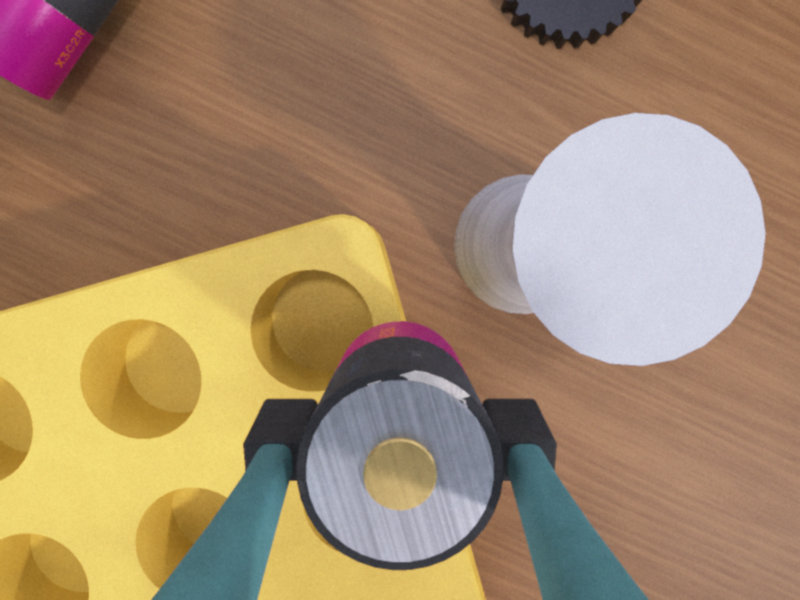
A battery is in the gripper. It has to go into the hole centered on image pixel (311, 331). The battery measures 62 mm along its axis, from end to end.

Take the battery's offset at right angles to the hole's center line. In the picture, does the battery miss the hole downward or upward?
It misses downward in the picture.

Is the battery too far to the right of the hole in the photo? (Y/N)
Y

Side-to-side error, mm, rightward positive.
25.7 mm
